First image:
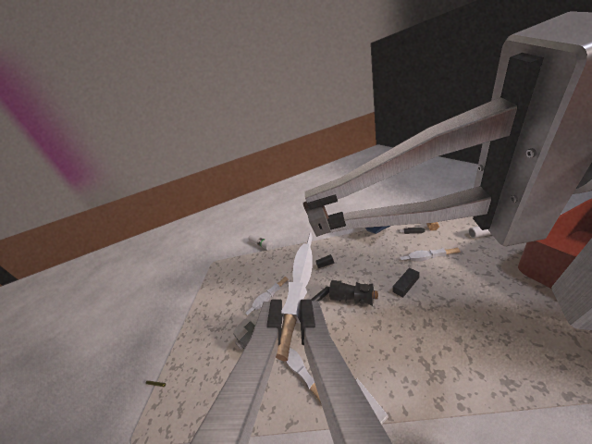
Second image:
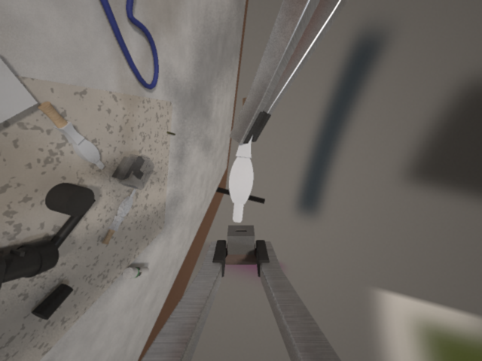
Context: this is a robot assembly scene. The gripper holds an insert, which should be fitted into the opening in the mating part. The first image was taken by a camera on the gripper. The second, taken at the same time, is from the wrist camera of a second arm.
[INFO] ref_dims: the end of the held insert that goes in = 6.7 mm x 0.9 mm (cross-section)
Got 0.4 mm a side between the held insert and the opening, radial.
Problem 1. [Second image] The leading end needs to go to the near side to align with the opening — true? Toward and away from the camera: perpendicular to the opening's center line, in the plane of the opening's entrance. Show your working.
The second image: leading end at (237, 222), opening at (240, 230)
The first image: leading end at (311, 233), opening at (320, 227)
Let g be the gap along the axis, d the offset away from the second image's camera, and s the offset to the right in the second image
s ≈ -2.6 mm
In the second image it looks 5.7 mm out along the axis: 0.8 g + 0.6 d + 0.01 s = 5.7
In the first image it looks -8.0 mm across the axis (right is positive): -0.99 d - 0.14 s = -8.0
Solving: g = 0.8 mm, d = 8.4 mm
Answer: Yes

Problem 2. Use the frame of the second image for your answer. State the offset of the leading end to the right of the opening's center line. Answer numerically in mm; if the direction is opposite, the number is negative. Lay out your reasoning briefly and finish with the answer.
Leading end at (237, 222), opening at (240, 230)
Gap along the axis ≈ 0.8 mm
Pushed straight in, it lands at (237, 223)
Its miss has a component of 3.8 px left
Scale that way ≈ 1.45 px/mm
Offset = 3.8 / 1.45 = 2.6 mm
Answer: -2.6

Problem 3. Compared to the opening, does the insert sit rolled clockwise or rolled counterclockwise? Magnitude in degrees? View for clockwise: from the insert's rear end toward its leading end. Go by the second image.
Clockwise, 7 deg

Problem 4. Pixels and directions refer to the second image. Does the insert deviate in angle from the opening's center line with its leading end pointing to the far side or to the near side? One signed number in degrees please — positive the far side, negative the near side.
-17

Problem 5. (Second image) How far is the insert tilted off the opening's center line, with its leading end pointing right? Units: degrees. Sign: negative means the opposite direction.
-6

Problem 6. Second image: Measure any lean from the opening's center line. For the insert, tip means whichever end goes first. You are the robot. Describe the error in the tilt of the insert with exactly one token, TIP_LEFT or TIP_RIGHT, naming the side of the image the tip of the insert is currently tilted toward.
TIP_LEFT

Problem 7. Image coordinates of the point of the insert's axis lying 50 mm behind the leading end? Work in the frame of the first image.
(296, 292)

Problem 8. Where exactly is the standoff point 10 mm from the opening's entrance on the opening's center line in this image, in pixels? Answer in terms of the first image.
(322, 236)

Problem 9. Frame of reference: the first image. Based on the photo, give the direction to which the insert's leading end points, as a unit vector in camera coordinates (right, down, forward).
[0.22, -0.67, 0.71]

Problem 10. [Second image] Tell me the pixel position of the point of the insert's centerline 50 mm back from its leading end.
(244, 151)

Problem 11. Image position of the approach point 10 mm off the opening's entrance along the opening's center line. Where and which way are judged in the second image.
(240, 217)

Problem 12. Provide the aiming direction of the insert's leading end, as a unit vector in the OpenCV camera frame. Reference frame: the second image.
[-0.10, 0.99, 0.07]

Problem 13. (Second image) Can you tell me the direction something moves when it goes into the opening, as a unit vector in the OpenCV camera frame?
[0.00, 0.93, 0.37]

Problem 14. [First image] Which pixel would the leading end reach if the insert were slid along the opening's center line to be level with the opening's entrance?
(310, 233)
